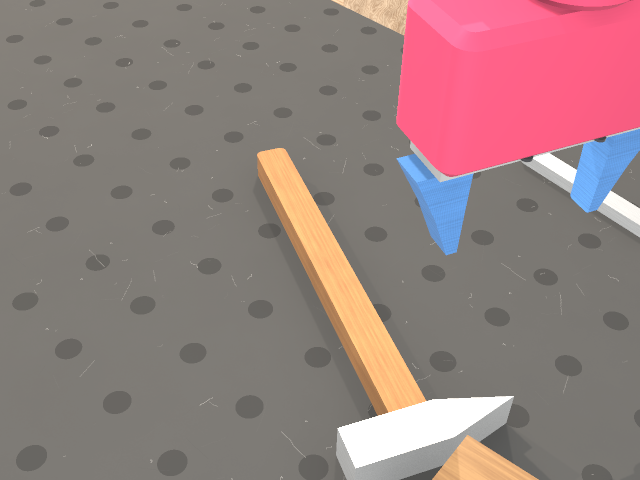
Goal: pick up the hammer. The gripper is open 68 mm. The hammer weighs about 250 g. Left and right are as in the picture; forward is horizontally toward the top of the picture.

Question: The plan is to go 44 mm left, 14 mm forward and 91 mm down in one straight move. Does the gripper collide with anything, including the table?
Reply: Yes.
